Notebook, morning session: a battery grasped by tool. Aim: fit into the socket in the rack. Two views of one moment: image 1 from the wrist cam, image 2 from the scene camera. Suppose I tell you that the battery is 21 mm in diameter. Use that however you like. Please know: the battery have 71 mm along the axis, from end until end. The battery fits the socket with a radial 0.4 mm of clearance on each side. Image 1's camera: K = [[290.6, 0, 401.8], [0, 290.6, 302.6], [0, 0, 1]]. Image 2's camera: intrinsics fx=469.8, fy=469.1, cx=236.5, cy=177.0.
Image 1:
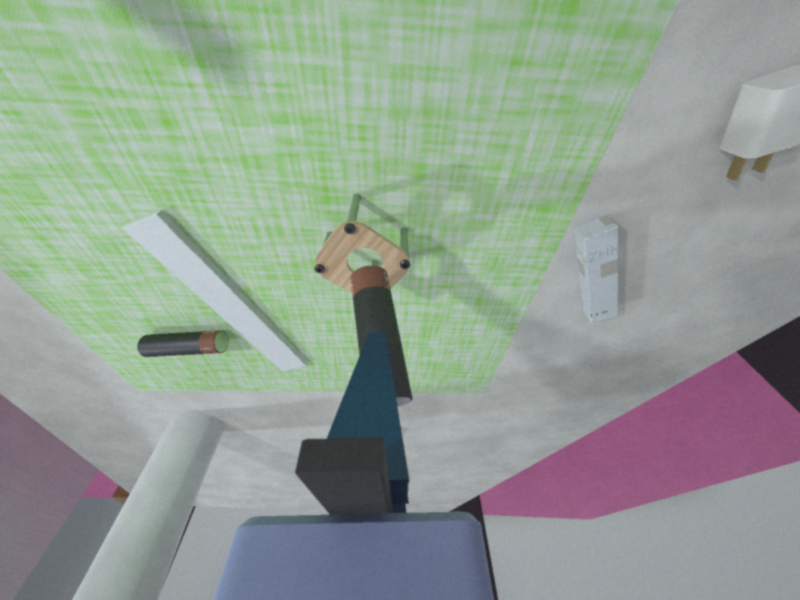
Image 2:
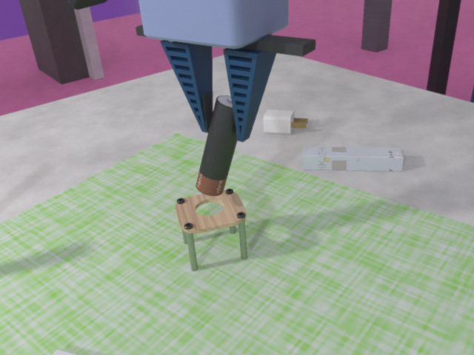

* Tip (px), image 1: (369, 276)
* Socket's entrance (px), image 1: (365, 263)
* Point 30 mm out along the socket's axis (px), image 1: (360, 297)
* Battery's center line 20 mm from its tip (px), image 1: (373, 307)
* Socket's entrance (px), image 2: (209, 207)
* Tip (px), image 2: (209, 188)
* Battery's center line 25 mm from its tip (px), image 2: (216, 159)
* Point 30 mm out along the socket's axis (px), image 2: (205, 172)
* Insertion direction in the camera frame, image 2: [0.07, 0.86, 0.50]
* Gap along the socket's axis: 14.2 mm
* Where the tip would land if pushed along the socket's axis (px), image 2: (211, 204)
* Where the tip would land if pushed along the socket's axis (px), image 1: (370, 261)

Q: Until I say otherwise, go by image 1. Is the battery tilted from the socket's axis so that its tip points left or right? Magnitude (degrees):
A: 12 deg left

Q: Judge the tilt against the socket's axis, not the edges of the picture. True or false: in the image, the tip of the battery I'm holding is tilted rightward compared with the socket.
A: False

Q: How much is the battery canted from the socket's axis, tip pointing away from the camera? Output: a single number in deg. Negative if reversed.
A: -13

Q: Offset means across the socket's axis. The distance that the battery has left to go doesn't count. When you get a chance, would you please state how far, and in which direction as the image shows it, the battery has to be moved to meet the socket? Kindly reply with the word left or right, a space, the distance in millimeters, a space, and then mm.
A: left 3.2 mm

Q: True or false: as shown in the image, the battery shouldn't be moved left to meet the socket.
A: False

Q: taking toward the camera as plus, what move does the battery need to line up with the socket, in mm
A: -1.8 mm

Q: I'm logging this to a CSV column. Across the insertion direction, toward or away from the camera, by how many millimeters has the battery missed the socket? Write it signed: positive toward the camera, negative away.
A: 1.8

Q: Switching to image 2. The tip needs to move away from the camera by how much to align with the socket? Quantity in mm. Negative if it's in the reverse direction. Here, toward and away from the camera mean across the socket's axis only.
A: -3.4

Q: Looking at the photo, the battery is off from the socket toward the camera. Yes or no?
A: No

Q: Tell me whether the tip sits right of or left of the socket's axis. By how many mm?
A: 1.4 mm right

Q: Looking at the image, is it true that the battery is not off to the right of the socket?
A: No
